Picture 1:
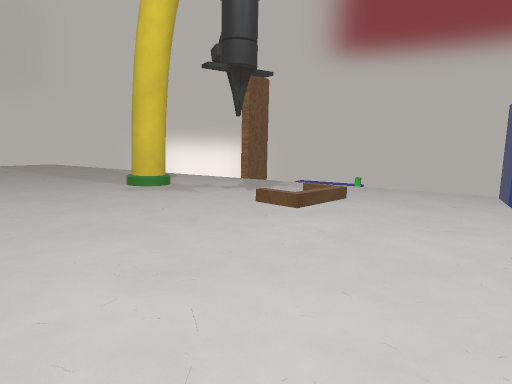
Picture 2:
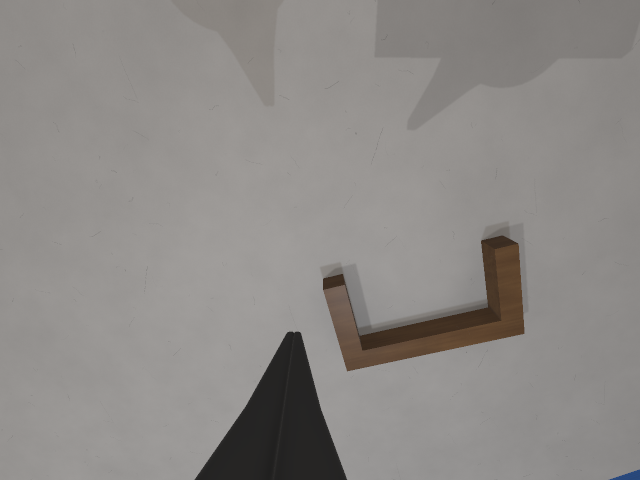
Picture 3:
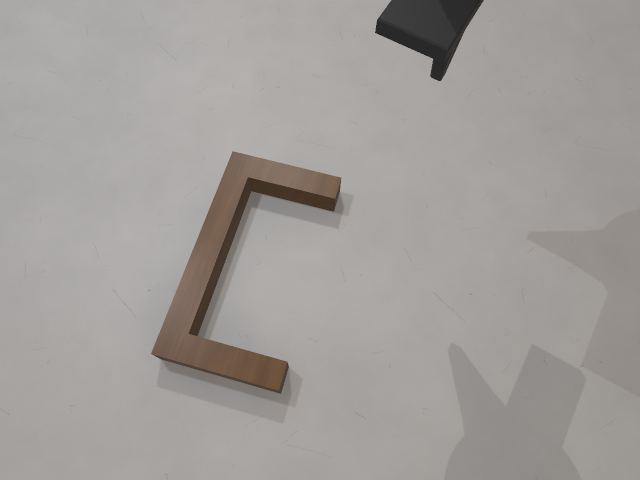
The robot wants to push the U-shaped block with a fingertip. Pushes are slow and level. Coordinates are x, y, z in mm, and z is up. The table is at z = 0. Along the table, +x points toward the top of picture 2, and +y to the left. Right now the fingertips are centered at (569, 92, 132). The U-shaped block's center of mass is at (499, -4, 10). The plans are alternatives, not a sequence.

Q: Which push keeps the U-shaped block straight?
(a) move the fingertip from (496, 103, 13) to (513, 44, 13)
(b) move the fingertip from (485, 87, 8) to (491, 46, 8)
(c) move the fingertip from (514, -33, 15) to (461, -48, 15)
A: (b)
